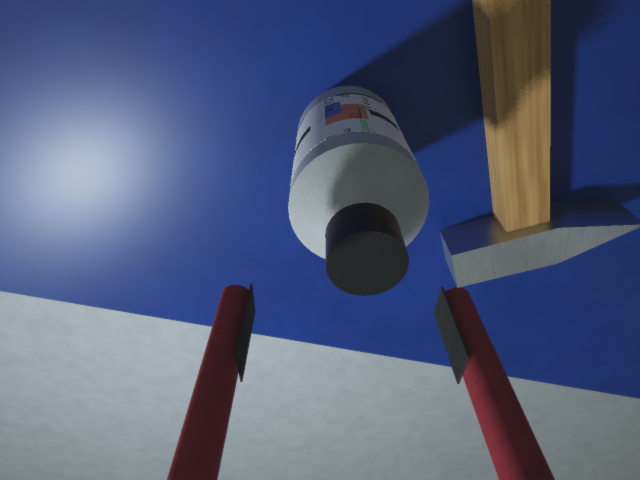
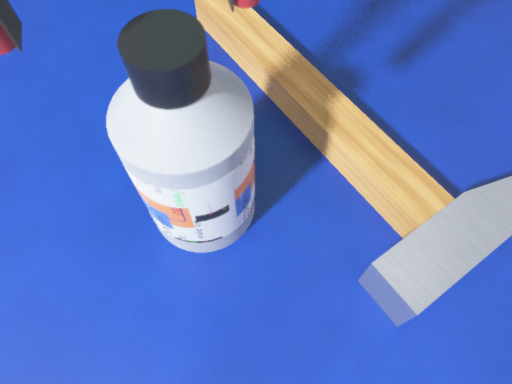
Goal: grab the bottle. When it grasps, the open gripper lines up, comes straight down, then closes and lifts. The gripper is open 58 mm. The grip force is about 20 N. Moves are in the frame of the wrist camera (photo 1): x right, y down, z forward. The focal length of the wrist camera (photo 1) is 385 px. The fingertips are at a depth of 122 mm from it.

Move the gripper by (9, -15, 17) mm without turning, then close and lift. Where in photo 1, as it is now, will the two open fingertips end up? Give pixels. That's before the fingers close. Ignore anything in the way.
(286, 248) and (446, 250)

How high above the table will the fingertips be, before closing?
110 mm

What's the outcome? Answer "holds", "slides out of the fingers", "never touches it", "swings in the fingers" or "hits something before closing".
holds

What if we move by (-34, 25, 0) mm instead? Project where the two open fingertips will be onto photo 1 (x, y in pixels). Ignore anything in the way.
(146, 378) and (330, 380)

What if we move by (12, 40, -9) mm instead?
(288, 440) and (485, 441)

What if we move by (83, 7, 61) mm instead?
(450, 292) and (571, 293)

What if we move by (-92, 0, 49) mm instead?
(65, 281) and (196, 282)

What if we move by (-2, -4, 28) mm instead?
(260, 276) and (408, 277)

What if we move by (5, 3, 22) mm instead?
(276, 298) and (431, 300)
